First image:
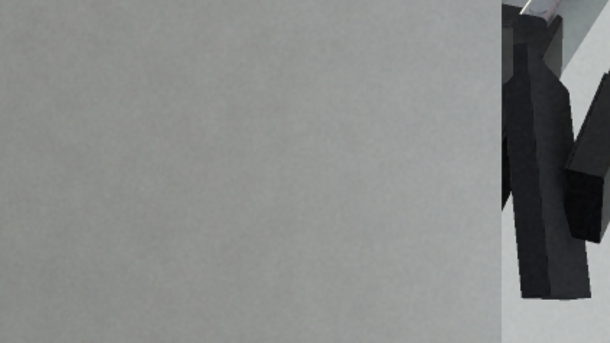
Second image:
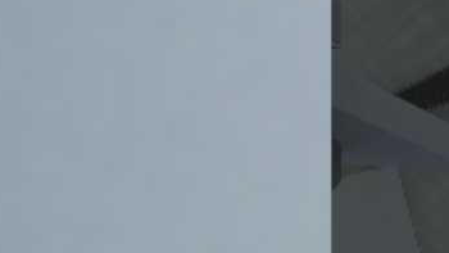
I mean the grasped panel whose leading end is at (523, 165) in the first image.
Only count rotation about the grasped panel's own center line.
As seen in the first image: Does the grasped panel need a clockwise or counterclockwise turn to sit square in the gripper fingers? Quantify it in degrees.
Clockwise, 20°
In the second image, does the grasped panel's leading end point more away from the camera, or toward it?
Away
